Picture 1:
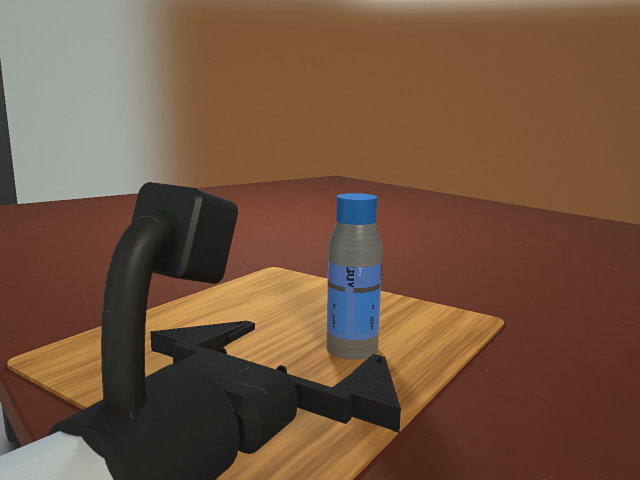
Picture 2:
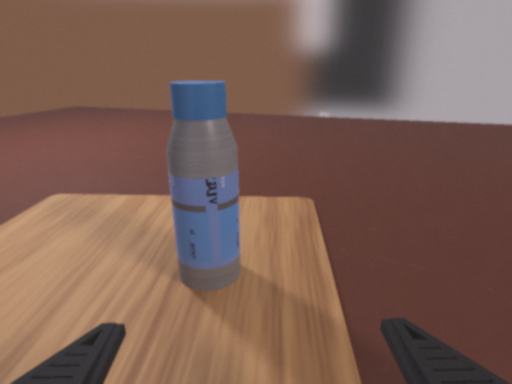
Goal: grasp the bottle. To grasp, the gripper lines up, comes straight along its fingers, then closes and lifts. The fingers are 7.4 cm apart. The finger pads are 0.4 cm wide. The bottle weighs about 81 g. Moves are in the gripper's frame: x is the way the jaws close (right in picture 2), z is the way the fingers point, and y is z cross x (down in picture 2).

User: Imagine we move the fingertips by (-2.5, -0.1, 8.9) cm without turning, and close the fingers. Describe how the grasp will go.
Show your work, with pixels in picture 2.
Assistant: Open fingertips: (136, 204) and (274, 202)
Their height above the table: 5.2 cm
Way in: clear.
The fingers overlap it by 0.6 cm from their tips.
They only catch its edge, so the first finger pushes it aside.
Answer: A finger catches its edge, and pushes it aside.

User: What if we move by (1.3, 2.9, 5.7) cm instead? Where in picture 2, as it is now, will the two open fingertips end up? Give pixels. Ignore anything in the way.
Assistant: (203, 286) and (357, 283)
